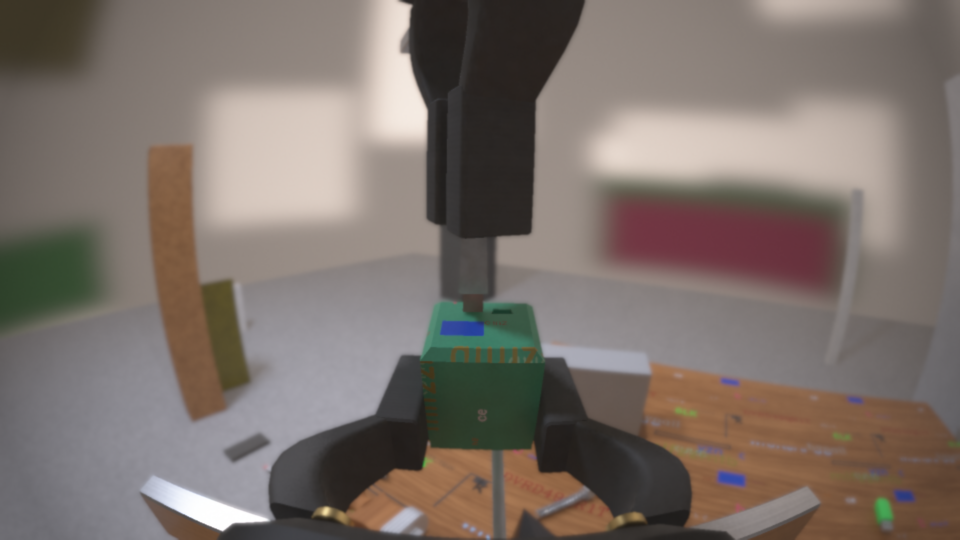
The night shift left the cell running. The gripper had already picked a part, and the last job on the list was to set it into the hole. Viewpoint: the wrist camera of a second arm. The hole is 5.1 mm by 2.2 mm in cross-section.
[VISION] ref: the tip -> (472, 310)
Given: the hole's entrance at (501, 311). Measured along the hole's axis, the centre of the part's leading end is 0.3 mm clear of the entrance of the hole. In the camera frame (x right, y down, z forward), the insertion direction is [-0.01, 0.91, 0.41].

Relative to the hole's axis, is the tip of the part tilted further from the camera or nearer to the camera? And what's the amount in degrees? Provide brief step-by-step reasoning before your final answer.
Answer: If it were straight, the part would be seen about 60° from end-on
It's seen about 68° from end-on
Its rear end leans 68 - 60 = 8° further from the camera, so its tip points nearer to the camera
Final answer: nearer, 8°
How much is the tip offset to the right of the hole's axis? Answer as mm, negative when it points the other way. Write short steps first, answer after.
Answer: Tip at (472, 310), hole at (501, 311)
Gap along the axis ≈ 0.3 mm
Pushed straight in, it lands at (472, 311)
Its miss has a component of 29.0 px to the left
Scale that way ≈ 4.21 px/mm
Offset = 29.0 / 4.21 = 6.9 mm
Final answer: -6.9
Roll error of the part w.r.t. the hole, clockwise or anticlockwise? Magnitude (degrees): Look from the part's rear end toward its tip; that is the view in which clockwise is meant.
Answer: anticlockwise, 2°
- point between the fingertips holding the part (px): (473, 226)
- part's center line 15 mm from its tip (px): (473, 248)
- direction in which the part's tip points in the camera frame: [-0.02, 0.96, 0.27]
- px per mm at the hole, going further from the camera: 2.1
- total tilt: 8°
